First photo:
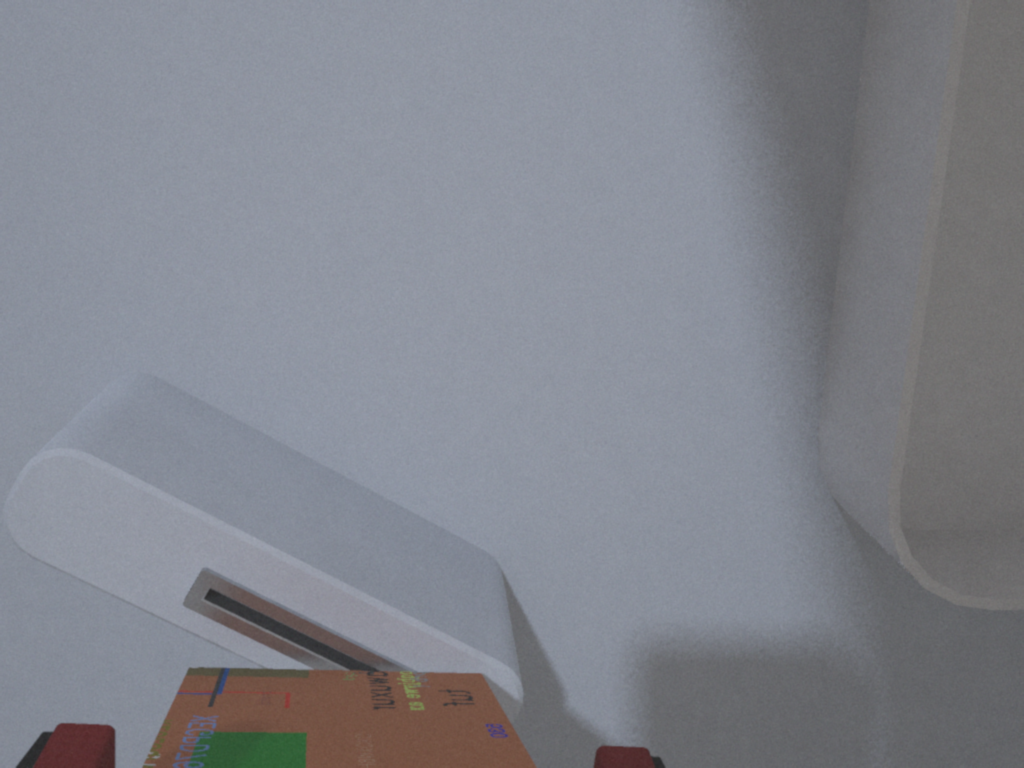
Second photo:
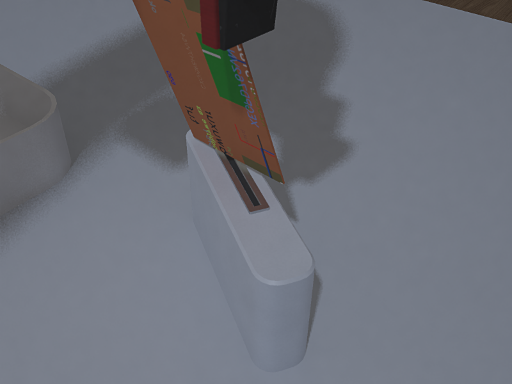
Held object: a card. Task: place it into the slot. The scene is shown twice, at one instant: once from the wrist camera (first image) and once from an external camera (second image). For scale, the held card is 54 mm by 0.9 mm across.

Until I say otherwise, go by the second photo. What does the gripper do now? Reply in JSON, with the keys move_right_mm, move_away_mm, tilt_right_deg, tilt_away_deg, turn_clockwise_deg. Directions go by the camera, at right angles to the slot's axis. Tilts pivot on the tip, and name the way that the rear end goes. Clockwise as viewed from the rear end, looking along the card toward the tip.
{"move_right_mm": -1.1, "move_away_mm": -1.0, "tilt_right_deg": 15, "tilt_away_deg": 9, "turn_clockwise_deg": 26}
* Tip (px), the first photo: (338, 672)
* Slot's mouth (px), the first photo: (340, 659)
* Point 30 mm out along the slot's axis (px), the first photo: (327, 757)
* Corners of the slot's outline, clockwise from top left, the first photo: (209, 588), (470, 716), (463, 726), (203, 599)
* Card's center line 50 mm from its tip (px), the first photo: (346, 766)
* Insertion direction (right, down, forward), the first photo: [-0.09, -0.27, 0.96]
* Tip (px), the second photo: (236, 158)
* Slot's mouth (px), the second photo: (233, 164)
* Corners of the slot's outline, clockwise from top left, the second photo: (211, 130), (216, 129), (260, 204), (254, 205)
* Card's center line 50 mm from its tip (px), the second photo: (199, 62)
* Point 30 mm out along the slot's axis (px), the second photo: (232, 101)
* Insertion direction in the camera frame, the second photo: [-0.01, 0.77, 0.64]
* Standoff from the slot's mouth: 2.0 mm
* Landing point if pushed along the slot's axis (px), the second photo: (236, 162)
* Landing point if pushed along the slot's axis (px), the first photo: (339, 666)
